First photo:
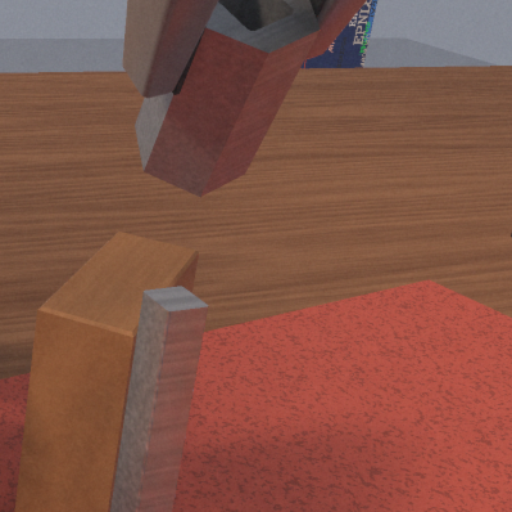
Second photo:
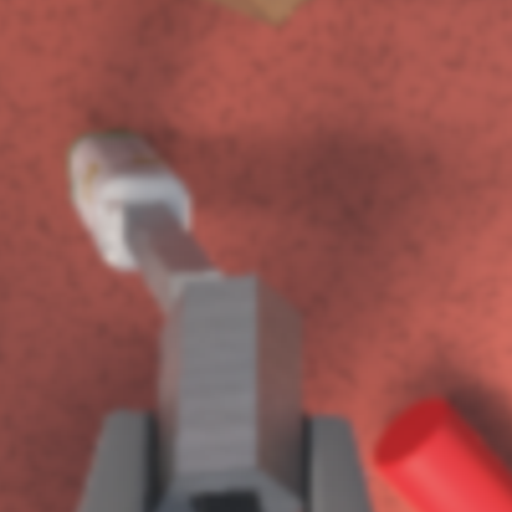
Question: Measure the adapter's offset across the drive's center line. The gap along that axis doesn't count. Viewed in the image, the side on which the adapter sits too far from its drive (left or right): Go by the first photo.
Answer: Left

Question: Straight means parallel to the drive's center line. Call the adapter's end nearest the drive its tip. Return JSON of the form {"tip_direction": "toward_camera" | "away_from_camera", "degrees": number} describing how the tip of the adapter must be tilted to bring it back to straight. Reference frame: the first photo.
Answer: {"tip_direction": "toward_camera", "degrees": 32}

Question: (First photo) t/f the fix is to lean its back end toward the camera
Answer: false

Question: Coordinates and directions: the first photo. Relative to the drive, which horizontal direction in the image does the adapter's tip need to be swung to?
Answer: Right

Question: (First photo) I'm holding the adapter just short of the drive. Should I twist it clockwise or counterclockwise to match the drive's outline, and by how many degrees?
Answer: Clockwise, 13 degrees.

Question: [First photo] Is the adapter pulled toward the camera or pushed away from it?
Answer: pushed

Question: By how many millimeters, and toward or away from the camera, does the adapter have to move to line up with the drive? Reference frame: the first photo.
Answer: 2.4 mm toward the camera.
